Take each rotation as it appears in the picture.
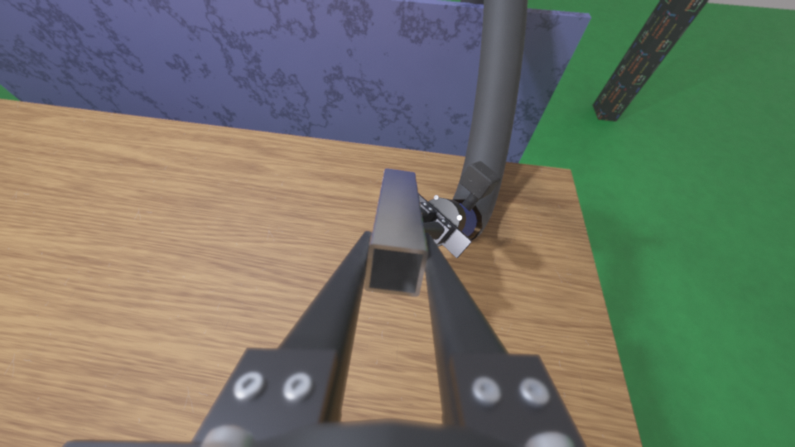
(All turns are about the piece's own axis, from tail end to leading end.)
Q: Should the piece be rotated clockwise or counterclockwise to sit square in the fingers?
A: Counterclockwise
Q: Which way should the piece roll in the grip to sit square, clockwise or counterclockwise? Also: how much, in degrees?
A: 6 degrees counterclockwise
